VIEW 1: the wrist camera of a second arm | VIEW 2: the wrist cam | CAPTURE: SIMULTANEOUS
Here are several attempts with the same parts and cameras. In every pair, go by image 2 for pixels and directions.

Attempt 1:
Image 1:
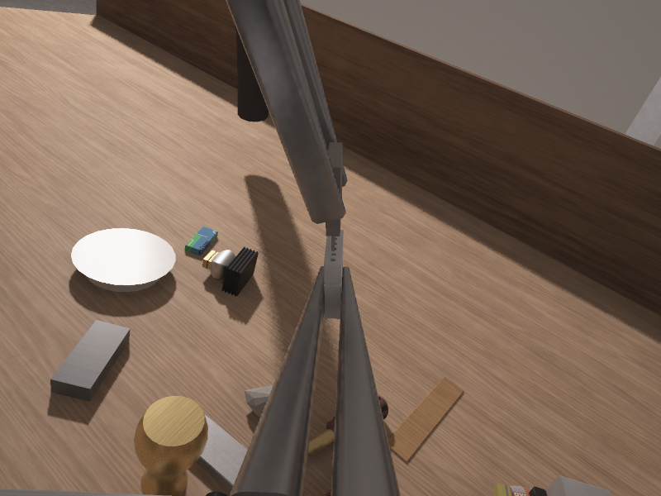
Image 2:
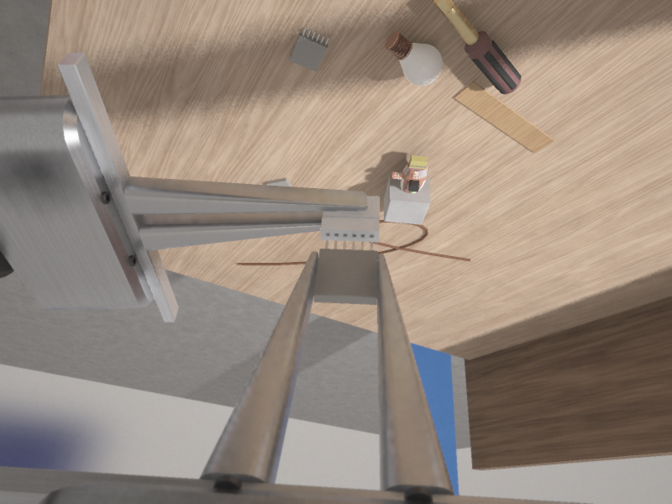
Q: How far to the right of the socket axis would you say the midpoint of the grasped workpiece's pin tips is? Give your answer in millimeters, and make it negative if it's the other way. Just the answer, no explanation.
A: 0.0
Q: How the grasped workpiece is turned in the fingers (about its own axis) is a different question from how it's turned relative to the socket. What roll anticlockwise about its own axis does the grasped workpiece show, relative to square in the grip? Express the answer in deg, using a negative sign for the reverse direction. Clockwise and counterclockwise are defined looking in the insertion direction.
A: 0
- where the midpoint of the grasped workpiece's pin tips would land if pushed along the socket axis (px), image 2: [349, 235]
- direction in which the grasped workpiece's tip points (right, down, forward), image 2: [0.06, -0.69, 0.72]

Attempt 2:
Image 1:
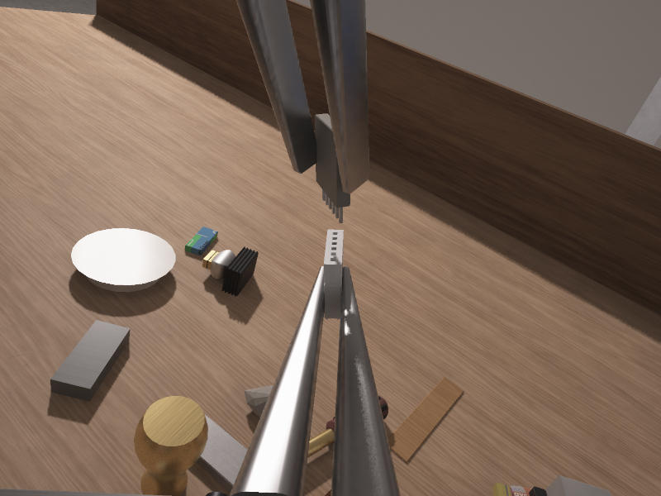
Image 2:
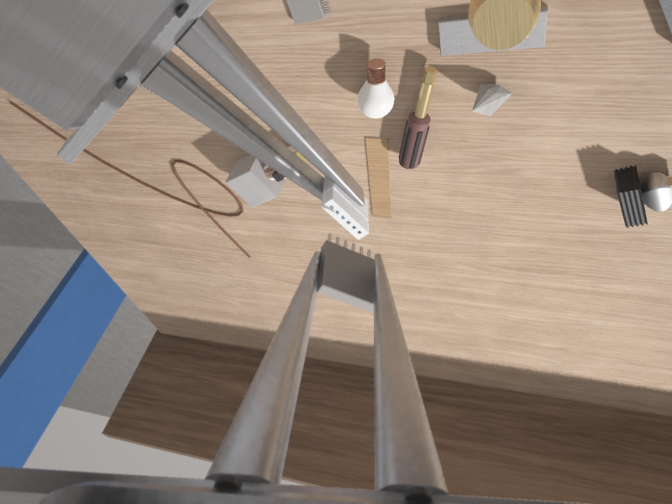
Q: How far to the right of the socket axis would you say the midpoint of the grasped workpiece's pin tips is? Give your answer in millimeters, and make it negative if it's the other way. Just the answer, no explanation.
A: 2.1
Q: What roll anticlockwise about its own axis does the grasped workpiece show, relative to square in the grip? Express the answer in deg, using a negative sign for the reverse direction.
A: -27
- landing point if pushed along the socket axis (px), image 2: [350, 222]
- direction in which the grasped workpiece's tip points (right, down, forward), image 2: [0.04, -0.67, 0.74]

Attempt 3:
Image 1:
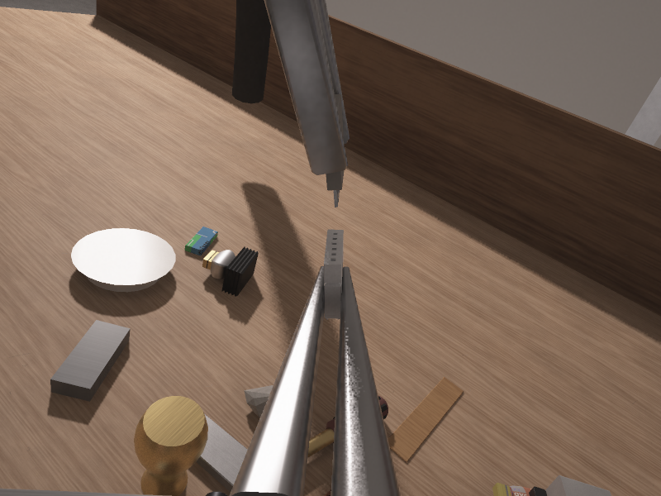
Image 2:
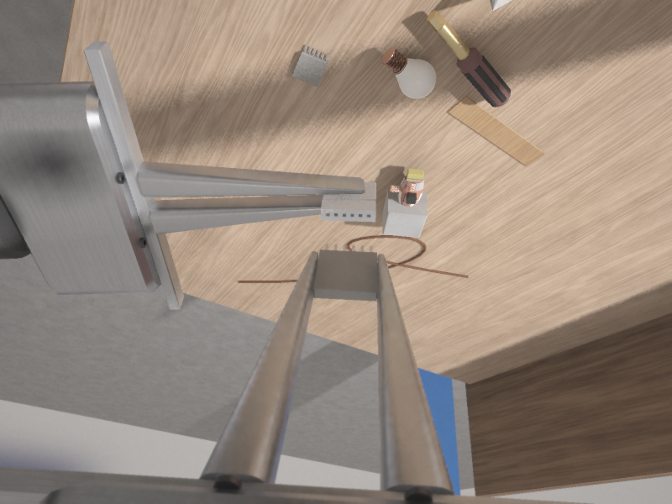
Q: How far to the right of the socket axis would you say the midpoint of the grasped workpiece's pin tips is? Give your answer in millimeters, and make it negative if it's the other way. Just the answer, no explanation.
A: 1.3
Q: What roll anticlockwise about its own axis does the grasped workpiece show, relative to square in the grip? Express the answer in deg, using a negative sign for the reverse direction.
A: -1
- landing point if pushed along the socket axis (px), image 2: [351, 217]
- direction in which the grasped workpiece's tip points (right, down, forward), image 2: [0.06, -0.58, 0.81]

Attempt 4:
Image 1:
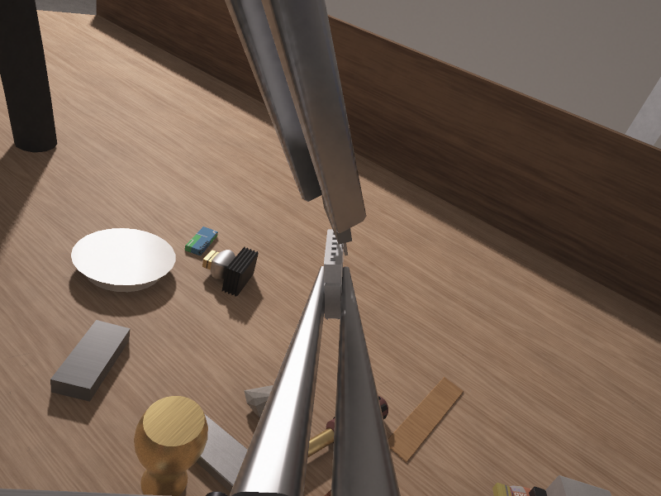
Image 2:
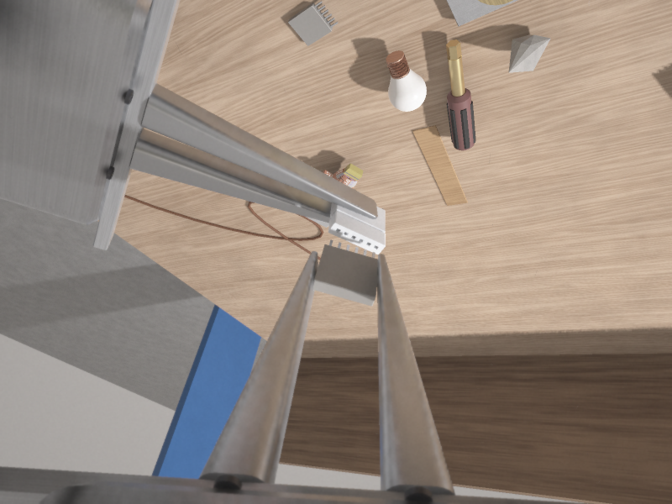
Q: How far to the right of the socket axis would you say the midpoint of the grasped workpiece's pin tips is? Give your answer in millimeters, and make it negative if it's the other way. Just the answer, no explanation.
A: -1.6
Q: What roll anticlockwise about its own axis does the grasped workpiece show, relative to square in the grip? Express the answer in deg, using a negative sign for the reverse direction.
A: -14
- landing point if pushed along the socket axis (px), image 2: [353, 241]
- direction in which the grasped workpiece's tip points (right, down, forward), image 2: [0.13, -0.54, 0.83]

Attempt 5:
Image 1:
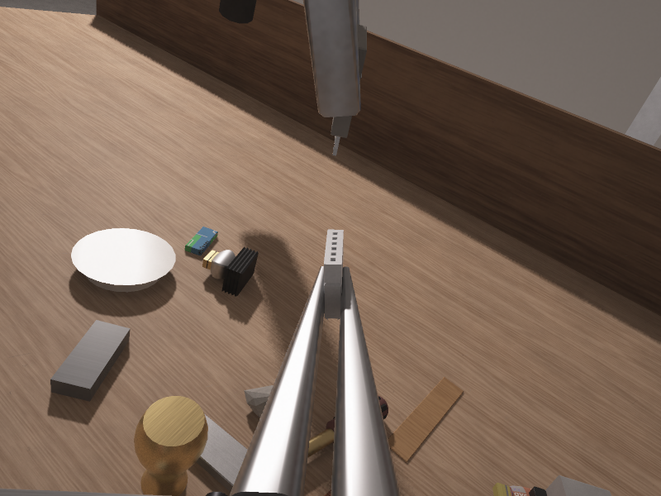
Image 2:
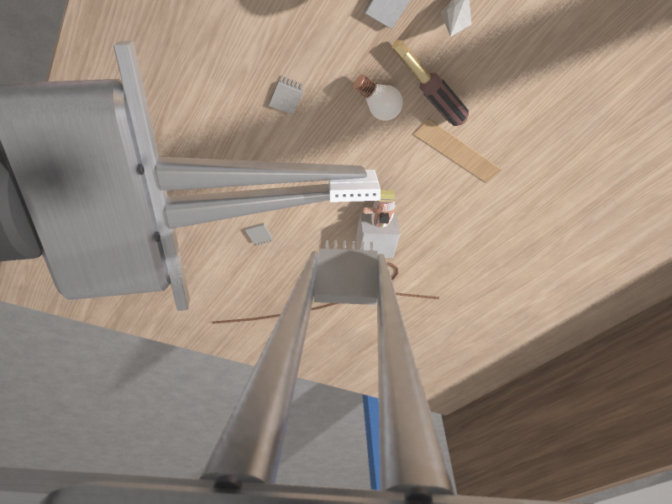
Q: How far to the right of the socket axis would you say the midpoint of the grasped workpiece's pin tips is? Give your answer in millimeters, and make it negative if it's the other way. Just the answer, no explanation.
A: -5.8
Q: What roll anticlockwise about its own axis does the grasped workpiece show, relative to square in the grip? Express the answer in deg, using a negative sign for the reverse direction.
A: 0
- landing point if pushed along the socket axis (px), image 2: [342, 197]
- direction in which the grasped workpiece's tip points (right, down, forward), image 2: [0.06, -0.69, 0.72]
